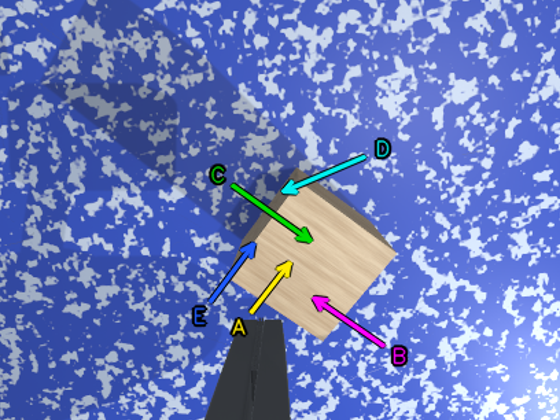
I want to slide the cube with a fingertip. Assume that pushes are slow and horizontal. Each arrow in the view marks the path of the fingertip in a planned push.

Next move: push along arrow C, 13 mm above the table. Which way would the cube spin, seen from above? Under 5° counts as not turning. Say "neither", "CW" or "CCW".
neither
